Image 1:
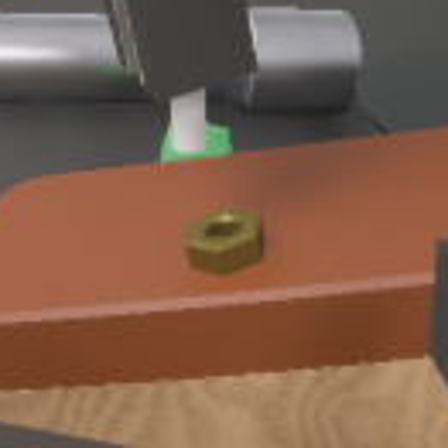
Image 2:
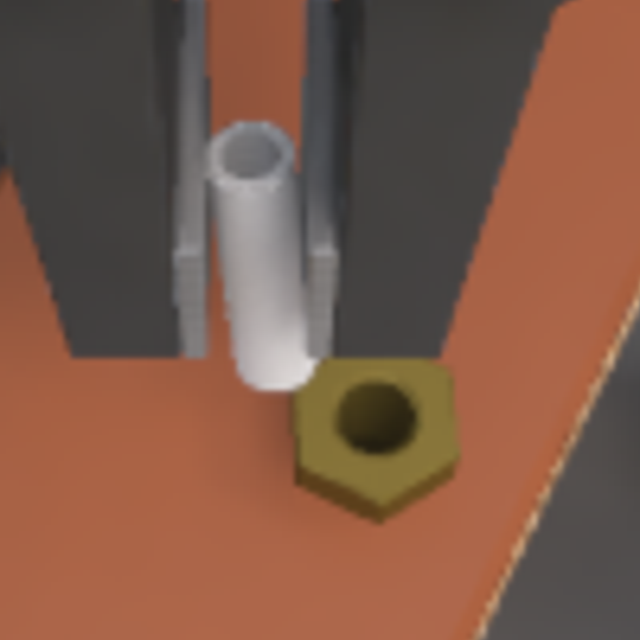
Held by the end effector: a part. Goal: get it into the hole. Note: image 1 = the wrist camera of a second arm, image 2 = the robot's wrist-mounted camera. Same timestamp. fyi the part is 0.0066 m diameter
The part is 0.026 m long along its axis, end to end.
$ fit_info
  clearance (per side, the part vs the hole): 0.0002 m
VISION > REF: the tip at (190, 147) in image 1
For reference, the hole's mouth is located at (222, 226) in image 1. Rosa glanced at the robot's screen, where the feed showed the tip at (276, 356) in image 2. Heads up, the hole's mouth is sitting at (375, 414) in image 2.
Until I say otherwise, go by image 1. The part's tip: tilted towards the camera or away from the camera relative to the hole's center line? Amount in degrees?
Towards, 7°

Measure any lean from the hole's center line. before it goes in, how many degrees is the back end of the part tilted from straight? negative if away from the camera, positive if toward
-7°

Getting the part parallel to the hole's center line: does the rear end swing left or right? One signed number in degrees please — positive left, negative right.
9

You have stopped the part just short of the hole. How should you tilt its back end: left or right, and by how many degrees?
Left, 9°

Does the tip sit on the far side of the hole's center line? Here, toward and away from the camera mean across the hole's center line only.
Yes

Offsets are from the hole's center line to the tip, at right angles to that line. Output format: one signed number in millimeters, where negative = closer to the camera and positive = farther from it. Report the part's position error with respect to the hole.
8.5

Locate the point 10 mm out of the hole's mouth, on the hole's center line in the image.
(212, 182)

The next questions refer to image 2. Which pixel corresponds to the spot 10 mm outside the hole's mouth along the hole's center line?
(382, 371)

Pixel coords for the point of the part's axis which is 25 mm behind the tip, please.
(250, 163)

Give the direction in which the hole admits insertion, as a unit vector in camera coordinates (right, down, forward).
[0.00, 0.40, 0.92]

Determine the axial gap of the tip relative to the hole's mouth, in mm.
14.1 mm

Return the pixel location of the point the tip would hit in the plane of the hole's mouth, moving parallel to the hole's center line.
(274, 419)

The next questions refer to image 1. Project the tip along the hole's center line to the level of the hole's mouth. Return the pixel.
(204, 209)
